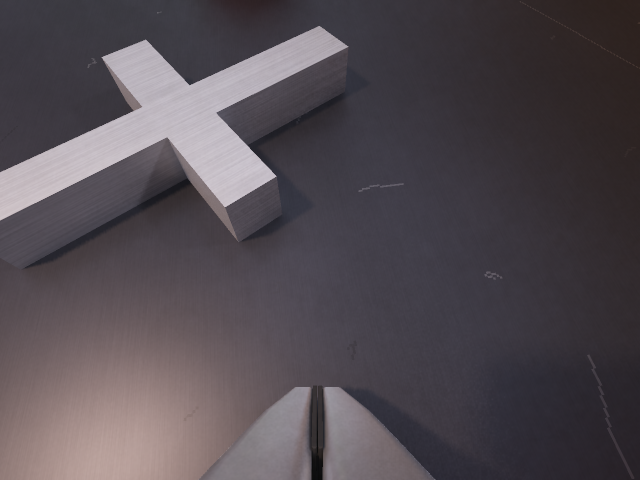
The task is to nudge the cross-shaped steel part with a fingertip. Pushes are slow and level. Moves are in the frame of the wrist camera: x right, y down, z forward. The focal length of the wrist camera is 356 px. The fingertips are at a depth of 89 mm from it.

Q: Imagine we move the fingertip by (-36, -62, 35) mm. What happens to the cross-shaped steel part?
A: It slides along with almost no turn.

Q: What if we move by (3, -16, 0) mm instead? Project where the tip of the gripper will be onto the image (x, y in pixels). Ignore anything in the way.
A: (330, 349)
